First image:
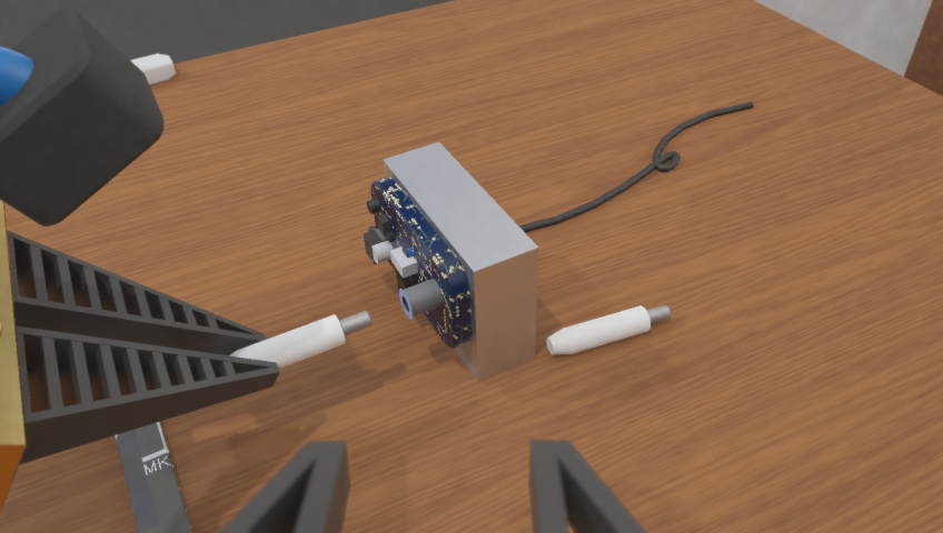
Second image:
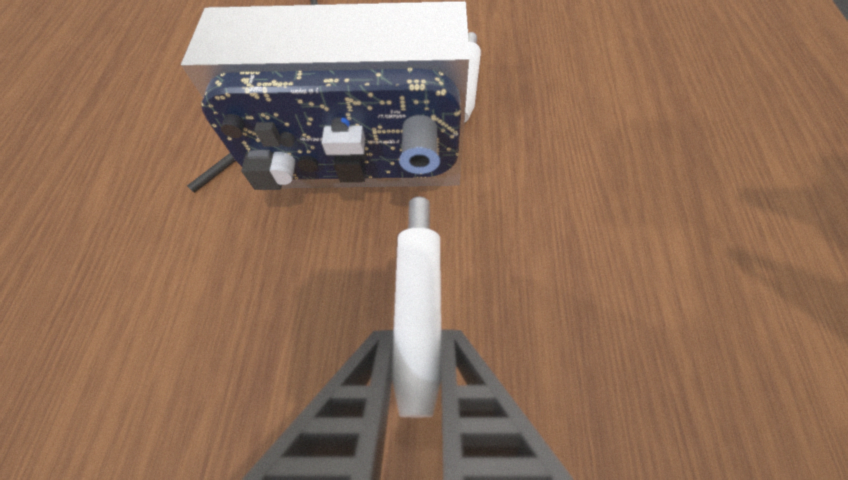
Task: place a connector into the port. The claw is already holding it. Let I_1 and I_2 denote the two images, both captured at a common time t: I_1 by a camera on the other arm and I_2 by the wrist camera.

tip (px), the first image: (370, 317)
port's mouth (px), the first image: (405, 304)
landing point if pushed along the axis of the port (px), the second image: (419, 160)
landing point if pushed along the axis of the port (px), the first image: (405, 304)
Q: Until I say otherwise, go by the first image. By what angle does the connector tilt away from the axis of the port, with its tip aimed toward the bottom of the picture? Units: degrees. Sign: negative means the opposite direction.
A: 0
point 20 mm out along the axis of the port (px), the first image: (351, 324)
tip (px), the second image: (419, 200)
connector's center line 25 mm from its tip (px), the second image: (418, 292)
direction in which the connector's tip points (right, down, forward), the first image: [0.89, -0.33, 0.32]
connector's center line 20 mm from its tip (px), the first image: (313, 338)
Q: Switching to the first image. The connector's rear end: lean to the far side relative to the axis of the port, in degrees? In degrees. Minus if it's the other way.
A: 0
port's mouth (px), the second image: (419, 161)
